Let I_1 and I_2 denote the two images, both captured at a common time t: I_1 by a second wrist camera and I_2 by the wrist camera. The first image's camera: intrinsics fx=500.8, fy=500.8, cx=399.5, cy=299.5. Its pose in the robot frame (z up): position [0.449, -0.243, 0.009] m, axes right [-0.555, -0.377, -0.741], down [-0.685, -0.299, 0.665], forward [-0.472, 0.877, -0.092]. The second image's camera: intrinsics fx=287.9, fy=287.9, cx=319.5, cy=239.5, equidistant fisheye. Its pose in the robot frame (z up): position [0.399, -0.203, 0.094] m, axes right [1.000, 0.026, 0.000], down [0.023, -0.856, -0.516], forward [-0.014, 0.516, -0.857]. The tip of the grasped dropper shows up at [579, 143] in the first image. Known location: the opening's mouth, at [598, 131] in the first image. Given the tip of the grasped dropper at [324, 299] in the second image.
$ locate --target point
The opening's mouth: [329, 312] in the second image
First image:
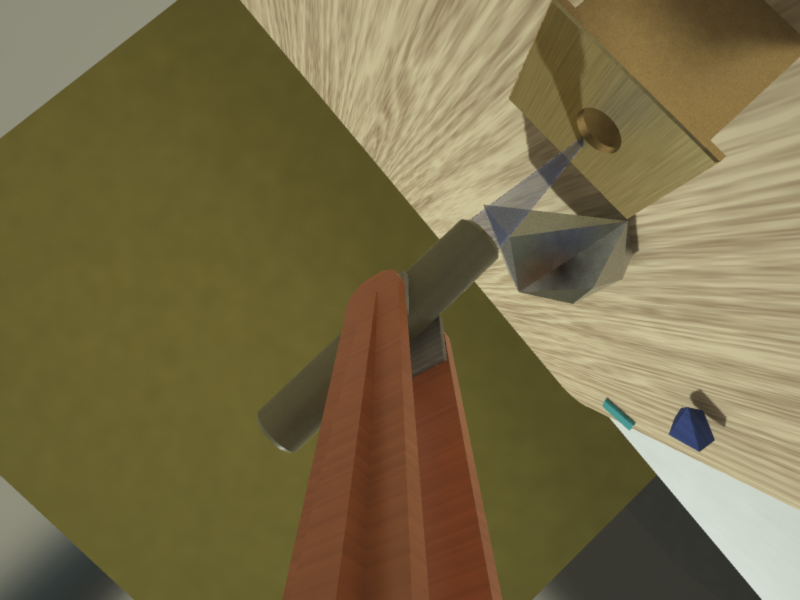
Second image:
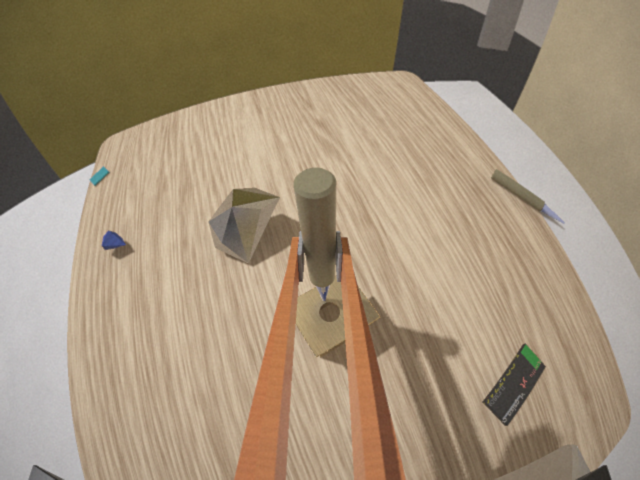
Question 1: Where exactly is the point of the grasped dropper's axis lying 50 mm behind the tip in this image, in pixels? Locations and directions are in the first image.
[413, 302]
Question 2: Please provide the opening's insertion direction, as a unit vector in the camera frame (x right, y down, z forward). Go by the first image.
[0.74, -0.66, 0.09]
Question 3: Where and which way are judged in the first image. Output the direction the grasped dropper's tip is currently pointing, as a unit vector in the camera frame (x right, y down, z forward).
[0.72, -0.69, 0.06]
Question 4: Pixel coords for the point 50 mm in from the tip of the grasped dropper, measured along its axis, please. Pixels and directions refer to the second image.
[320, 253]
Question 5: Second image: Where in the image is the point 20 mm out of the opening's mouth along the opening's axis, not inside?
[330, 299]
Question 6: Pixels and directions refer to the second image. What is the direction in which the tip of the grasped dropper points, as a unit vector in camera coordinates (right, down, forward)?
[0.04, 0.53, 0.85]
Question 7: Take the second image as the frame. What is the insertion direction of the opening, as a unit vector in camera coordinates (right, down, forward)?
[0.00, 0.52, 0.86]
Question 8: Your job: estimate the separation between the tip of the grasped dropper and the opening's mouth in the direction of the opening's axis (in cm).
0.02 cm
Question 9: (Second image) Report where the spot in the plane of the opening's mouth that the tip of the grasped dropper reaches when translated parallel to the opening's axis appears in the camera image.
[324, 299]
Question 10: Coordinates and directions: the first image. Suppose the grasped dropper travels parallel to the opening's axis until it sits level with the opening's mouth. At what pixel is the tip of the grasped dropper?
[580, 142]
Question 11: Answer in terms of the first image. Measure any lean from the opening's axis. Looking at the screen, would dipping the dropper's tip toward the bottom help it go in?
Yes
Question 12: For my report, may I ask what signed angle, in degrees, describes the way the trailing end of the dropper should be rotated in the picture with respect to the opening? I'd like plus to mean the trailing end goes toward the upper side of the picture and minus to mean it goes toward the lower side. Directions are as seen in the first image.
+2°
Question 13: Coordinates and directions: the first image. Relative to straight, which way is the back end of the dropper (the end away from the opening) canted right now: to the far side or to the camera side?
Far side
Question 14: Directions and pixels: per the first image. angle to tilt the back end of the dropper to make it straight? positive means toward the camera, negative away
+2°
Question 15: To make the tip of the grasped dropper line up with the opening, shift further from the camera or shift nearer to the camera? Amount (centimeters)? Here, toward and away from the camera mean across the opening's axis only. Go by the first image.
nearer, 0.75 cm
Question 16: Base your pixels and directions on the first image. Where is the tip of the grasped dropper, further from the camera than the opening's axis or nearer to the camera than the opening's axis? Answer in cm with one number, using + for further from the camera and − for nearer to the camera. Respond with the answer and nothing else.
0.75
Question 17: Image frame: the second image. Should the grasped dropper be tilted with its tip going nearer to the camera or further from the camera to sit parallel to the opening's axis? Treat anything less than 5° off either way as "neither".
neither
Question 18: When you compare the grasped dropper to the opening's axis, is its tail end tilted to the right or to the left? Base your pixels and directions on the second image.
left
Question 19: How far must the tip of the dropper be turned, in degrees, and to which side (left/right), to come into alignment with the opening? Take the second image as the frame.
2 degrees, left
